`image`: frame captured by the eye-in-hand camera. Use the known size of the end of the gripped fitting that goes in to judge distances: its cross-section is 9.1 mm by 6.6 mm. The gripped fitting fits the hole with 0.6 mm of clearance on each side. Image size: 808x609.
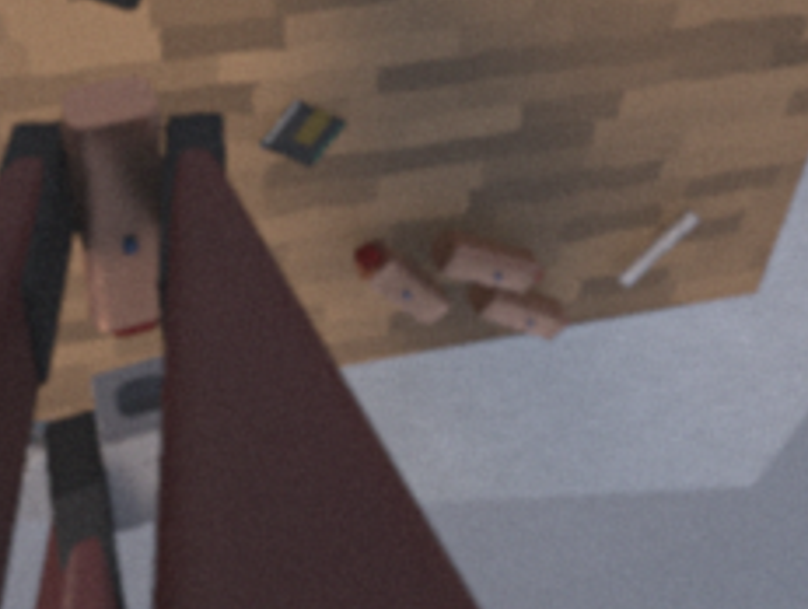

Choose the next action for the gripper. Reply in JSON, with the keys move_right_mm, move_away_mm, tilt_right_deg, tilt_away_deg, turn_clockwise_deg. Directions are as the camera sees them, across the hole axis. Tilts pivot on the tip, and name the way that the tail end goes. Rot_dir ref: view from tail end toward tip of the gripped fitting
{"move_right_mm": -0.4, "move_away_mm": -0.4, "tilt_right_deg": 0, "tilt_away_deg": 0, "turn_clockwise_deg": 0}
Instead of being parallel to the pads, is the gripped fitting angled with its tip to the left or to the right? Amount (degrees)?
0 degrees
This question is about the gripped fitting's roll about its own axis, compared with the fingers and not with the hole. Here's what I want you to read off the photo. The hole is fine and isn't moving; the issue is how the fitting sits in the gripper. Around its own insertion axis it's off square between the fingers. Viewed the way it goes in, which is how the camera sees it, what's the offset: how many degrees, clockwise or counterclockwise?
15 degrees counterclockwise
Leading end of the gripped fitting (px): (134, 320)
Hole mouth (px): (141, 395)
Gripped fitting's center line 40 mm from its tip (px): (113, 135)
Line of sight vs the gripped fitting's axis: 43 degrees
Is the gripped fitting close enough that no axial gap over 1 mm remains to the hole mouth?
No
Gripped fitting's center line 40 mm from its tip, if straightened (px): (111, 136)
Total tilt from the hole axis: 0 degrees
